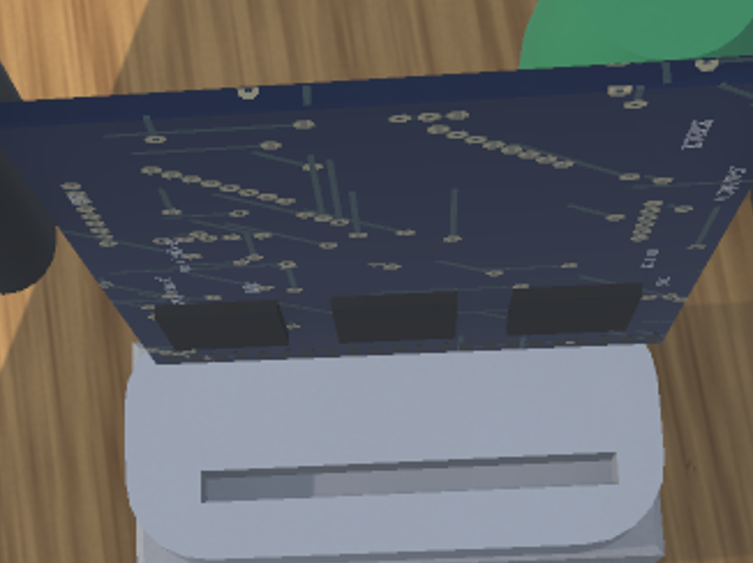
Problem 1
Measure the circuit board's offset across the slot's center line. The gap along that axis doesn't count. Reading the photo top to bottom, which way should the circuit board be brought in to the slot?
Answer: Toward the bottom

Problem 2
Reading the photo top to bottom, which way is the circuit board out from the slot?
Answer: Toward the top
